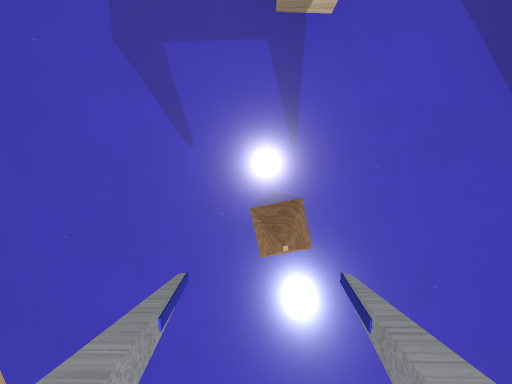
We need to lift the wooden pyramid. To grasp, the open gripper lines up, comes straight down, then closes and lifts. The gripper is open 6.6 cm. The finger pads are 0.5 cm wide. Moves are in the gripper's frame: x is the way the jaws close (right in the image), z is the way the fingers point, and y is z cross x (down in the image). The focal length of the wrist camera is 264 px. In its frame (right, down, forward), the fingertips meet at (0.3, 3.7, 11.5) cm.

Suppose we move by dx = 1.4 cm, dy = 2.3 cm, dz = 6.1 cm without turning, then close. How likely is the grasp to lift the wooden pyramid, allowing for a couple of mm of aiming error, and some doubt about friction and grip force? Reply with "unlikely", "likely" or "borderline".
unlikely
